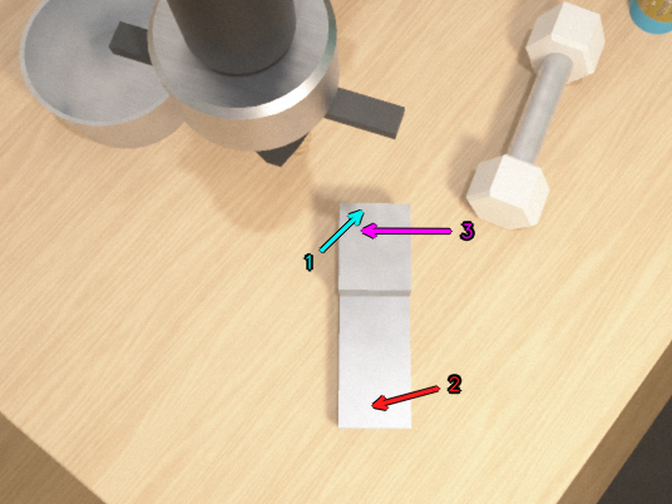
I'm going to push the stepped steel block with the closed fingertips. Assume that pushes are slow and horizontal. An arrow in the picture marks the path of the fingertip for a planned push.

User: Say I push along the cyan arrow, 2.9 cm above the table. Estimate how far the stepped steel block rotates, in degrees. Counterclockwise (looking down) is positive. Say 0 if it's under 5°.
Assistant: -13
